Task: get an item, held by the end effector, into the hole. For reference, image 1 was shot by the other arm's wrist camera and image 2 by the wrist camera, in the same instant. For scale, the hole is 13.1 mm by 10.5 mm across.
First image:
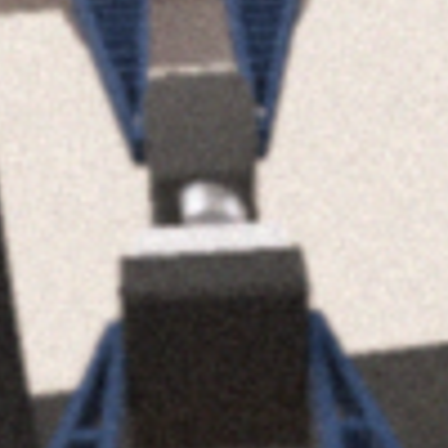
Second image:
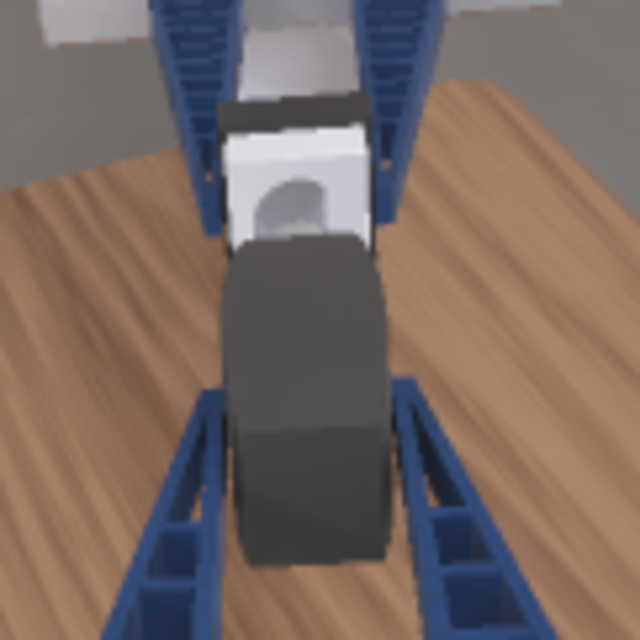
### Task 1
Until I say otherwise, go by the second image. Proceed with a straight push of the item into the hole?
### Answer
Yes. It's lined up and straight, so guide it straight in.
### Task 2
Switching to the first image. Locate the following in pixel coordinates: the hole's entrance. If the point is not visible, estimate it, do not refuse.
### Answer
(210, 292)
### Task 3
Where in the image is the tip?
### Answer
(208, 247)
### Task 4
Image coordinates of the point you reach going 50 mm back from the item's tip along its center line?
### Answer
(198, 134)
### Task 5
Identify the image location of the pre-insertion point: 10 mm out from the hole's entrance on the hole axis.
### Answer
(208, 263)
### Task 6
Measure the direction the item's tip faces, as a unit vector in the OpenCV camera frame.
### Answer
[-0.04, 0.50, -0.87]
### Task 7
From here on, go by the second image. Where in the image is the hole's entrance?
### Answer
(299, 223)
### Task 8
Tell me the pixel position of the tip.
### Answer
(300, 264)
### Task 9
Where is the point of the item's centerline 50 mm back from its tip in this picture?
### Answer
(309, 438)
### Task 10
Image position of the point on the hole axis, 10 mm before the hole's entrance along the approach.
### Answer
(300, 250)
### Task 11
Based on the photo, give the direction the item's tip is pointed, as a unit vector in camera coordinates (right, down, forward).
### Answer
[0.05, -0.50, 0.86]
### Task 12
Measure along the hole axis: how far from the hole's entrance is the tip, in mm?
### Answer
15 mm
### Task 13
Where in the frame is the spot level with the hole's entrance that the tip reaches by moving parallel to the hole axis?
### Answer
(298, 222)
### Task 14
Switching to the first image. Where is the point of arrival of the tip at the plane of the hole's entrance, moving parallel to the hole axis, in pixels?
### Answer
(211, 291)
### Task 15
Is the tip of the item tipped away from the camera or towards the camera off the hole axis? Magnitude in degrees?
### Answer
away, 1 degree
